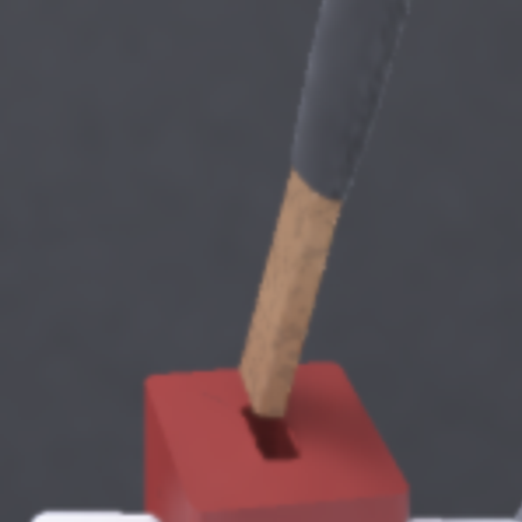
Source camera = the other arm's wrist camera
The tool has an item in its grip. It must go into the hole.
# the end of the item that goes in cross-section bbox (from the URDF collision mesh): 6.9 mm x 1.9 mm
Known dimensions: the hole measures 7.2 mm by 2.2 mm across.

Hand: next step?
Tilt the item's tail end 13° to the left and 3° nearer to the camera, pivoting on its tip. Roll it 3° anticlockwise, as seen from its tail end. Shift the item 1 mm to the right and 4 mm nearer to the camera. Then push it straight in.

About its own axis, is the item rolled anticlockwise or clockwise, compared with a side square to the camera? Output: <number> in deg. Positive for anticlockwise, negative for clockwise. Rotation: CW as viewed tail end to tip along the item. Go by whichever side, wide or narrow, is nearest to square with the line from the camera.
15
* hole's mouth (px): (270, 431)
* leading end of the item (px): (260, 393)
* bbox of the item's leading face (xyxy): [240, 369, 282, 418]
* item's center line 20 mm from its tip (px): (340, 93)
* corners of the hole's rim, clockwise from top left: (240, 406), (275, 403), (301, 457), (265, 460)
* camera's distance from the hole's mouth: 13.0 cm
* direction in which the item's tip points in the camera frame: [-0.24, 0.94, 0.22]
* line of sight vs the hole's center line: 63°
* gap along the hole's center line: 1 mm
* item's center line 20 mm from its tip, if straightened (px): (266, 89)
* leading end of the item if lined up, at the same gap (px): (270, 422)
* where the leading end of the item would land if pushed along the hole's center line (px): (260, 401)
